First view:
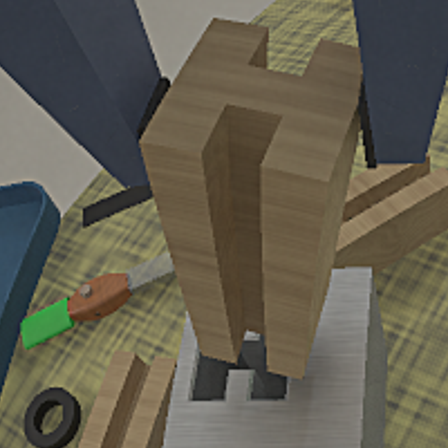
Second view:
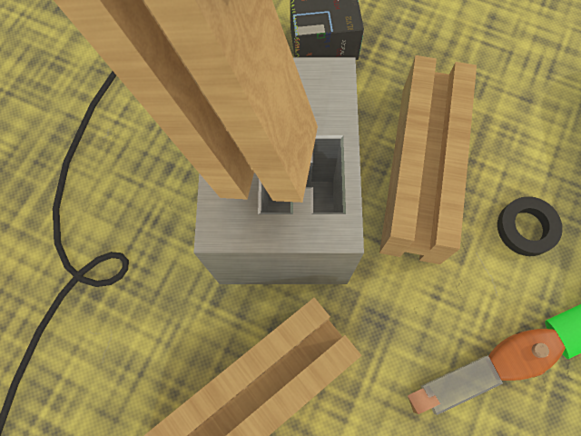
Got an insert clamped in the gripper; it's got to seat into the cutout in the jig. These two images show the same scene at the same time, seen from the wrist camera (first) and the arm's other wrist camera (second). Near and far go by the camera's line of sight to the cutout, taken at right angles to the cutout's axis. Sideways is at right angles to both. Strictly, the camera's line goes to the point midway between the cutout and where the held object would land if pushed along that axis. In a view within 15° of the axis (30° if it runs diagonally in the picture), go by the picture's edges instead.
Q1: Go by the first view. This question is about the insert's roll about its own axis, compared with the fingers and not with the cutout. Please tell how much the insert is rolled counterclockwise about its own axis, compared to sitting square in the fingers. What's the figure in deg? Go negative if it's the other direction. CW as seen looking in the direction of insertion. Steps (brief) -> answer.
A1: Across its tip, its midline runs from (217, 308) to (315, 332)
Square in the fingers, that would run from (215, 317) to (317, 323)
So it's rolled about 11° clockwise
So: -11
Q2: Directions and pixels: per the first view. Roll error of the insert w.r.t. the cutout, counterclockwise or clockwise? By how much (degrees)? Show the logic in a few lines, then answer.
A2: Across its tip, its midline runs from (217, 308) to (315, 332)
Matched to the cutout, that would run from (215, 316) to (317, 324)
So it's rolled about 10° clockwise
So: clockwise, 10°
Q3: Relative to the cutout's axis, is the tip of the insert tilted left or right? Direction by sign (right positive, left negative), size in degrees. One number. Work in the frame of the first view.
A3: -8
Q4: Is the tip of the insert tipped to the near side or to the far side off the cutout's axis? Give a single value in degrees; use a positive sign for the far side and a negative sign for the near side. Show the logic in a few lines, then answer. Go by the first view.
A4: Tip at (266, 320)
50 mm back along its center line: (263, 234)
If it were straight, that would be at (215, 212)
The difference has a component of 36.4 px to the near side
At about 3.0 px/mm, that's 36.4 / 3.0 = 12.1 mm
Its rear end leans asin(12.1 / 50) = 14° that way, so its tip points to the far side
So: 14
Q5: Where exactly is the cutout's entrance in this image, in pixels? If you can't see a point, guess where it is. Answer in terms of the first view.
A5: (242, 353)
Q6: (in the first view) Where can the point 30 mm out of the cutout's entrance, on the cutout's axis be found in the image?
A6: (213, 304)
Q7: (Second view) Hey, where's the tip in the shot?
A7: (269, 161)
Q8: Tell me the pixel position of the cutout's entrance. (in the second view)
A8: (301, 173)
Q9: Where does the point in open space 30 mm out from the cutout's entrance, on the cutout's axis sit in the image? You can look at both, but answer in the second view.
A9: (302, 138)
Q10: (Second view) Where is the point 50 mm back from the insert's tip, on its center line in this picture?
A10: (214, 65)
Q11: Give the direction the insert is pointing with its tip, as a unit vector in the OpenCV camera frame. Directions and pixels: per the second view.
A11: [0.25, 0.42, 0.87]
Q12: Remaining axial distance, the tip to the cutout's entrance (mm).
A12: 16.2 mm
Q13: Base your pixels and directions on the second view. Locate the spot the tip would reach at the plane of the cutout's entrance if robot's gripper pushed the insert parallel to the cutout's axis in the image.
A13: (271, 179)
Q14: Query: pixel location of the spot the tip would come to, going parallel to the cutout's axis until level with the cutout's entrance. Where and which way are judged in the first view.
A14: (278, 345)
